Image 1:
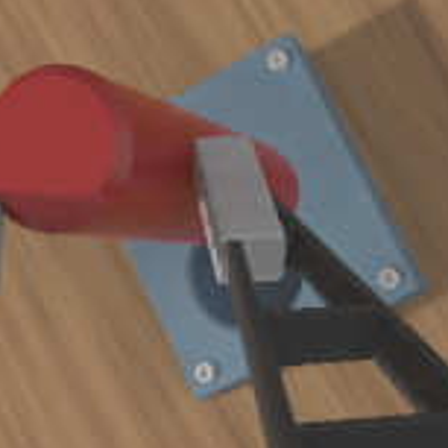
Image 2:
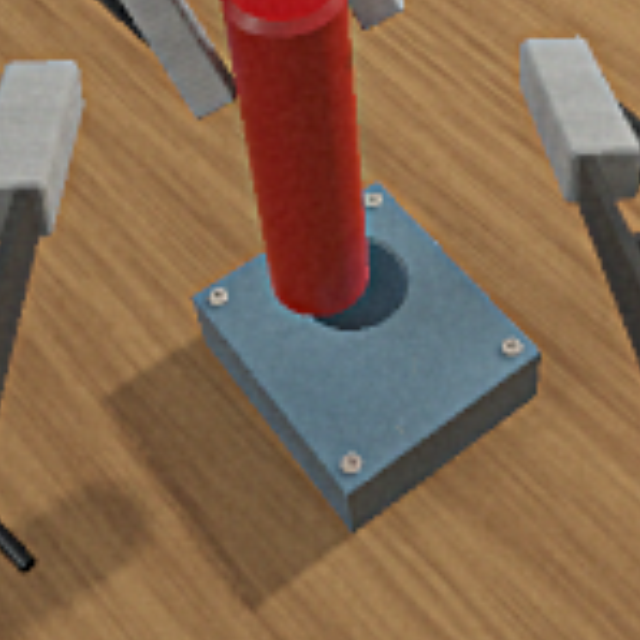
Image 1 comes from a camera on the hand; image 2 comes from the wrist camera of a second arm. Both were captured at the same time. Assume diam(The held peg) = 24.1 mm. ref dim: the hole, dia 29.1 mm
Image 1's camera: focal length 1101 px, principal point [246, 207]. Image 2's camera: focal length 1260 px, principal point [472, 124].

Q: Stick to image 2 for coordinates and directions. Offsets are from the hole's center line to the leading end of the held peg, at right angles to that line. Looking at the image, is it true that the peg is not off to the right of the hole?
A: Yes

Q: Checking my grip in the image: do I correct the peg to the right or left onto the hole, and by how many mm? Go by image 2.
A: Right, 7.9 mm

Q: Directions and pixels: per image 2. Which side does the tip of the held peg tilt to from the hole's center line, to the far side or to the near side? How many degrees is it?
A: near side, 2°

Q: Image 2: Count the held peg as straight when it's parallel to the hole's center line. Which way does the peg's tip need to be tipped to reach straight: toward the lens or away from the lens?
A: Away from the lens, by 2°.

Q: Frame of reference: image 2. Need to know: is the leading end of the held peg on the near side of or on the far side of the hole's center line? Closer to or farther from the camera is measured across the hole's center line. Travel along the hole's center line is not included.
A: near side

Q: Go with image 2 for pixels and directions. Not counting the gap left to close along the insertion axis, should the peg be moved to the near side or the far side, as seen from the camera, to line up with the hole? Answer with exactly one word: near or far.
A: far

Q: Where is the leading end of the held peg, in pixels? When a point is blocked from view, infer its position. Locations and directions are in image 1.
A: [248, 194]

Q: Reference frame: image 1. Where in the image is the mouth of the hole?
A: [246, 269]

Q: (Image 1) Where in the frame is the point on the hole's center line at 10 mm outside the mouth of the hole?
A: [234, 268]

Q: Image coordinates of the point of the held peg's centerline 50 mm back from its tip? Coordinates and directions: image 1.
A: [169, 175]

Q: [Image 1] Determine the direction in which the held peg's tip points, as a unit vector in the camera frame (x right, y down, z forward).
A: [0.29, 0.06, 0.96]

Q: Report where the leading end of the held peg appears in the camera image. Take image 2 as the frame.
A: [320, 279]

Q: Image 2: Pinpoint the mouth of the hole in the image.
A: [351, 282]

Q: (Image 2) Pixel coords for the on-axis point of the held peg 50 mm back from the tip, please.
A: [303, 147]

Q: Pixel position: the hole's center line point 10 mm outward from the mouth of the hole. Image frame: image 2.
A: [349, 261]

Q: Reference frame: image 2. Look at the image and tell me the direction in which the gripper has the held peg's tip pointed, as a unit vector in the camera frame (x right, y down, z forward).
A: [-0.02, 0.66, 0.75]

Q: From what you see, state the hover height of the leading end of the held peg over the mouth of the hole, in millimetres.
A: 27.9 mm

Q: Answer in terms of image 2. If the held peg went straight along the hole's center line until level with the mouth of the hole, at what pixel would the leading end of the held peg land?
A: [329, 337]

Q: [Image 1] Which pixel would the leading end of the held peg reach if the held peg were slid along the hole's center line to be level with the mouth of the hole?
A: [279, 205]
